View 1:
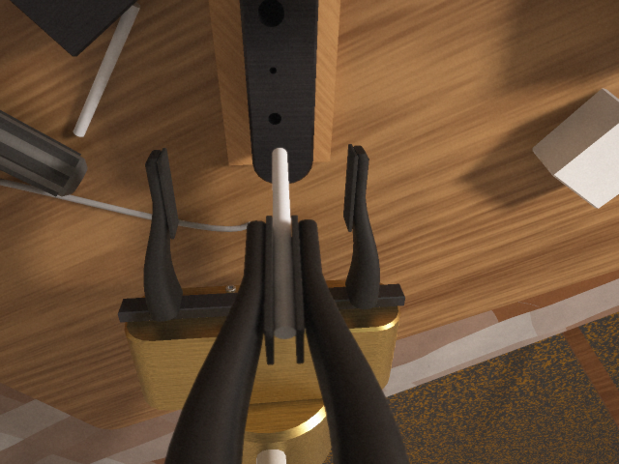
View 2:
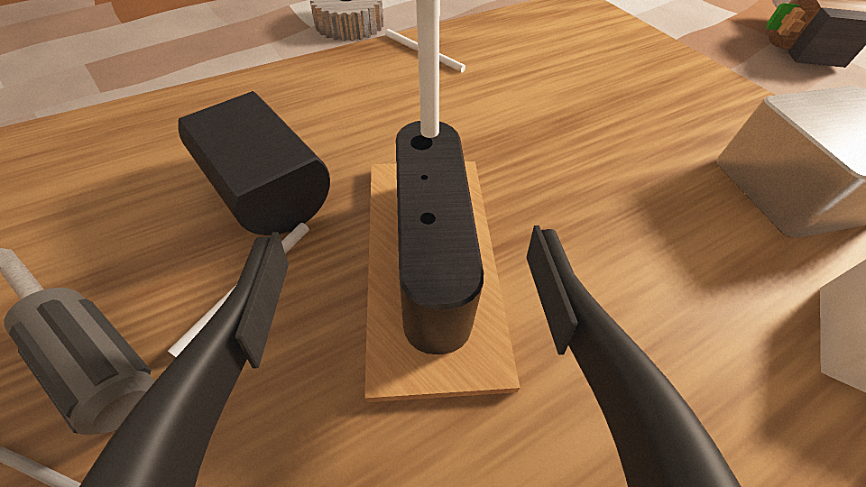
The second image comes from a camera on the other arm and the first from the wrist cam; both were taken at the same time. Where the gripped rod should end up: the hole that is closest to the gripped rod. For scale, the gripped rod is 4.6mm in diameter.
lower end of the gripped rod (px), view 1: (279, 154)
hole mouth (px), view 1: (274, 118)
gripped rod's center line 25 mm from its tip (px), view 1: (281, 207)
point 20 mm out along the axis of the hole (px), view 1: (277, 149)
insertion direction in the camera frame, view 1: [-0.10, -0.69, 0.72]
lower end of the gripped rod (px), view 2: (429, 132)
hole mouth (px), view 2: (427, 218)
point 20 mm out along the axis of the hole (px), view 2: (429, 170)
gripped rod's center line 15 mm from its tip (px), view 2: (429, 77)
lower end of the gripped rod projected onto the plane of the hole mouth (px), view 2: (427, 207)
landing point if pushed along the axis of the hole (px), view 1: (275, 107)
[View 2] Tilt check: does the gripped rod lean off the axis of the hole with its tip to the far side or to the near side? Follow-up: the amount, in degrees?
far side, 0.3°
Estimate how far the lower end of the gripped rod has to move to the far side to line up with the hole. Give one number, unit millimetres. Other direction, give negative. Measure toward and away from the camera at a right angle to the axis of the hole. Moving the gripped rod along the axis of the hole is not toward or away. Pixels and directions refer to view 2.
-4.4
